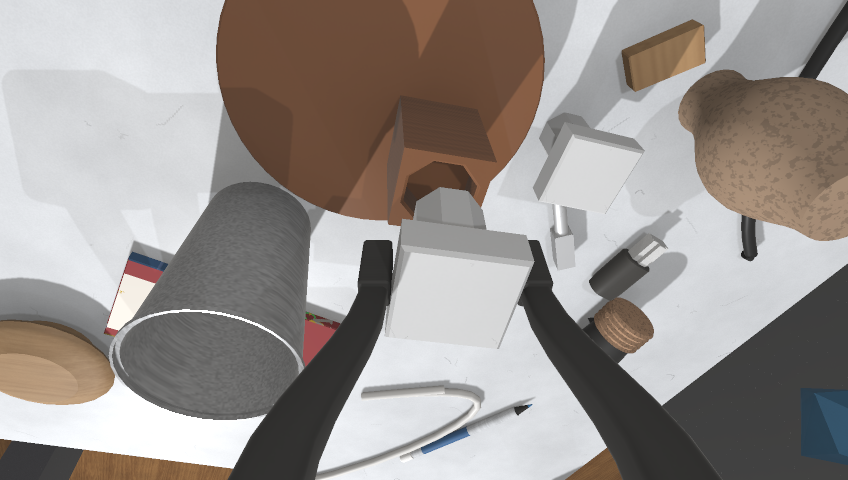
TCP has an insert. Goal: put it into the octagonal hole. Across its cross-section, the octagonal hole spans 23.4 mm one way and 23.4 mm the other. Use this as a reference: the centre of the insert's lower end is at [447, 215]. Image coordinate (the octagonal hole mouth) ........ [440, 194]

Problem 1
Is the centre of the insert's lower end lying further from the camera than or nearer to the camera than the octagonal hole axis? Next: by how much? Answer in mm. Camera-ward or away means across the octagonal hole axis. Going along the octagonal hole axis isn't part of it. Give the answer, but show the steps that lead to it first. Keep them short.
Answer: Leading end at [447, 215], octagonal hole at [440, 194]
Gap along the axis ≈ 15.6 mm
Pushed straight in, it lands at [442, 188]
Its miss has a component of 6.3 px nearer to the camera
Scale that way ≈ 2.49 px/mm
Offset = 6.3 / 2.49 = 2.5 mm
Final answer: 2.5 mm nearer

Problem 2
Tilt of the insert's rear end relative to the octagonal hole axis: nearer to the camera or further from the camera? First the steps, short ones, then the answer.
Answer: If it were straight, the insert would be seen about 37° from end-on
It's seen about 35° from end-on
Its rear end leans 37 - 35 = 2° nearer to the camera, so its leading end points further from the camera
Final answer: Nearer

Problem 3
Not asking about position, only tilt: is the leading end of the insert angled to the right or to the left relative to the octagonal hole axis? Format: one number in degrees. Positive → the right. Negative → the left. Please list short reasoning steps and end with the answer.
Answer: Leading end at [447, 215]
30 mm back along its center line: [452, 282]
If it were straight, that would be at [459, 284]
The difference has a component of 6.0 px to the left
At about 3.89 px/mm, that's 6.0 / 3.89 = 1.5 mm
Its rear end leans asin(1.5 / 30) = 3° that way, so its leading end points to the right
Final answer: 3

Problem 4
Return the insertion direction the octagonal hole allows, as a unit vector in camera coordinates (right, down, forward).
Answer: [-0.06, -0.63, 0.77]

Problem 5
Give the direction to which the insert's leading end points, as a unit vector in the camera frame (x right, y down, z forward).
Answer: [0.00, -0.61, 0.79]

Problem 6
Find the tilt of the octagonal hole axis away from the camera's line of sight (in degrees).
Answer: 34

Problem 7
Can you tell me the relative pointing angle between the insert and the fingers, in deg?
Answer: 0

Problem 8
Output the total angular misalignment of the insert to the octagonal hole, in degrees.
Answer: 4
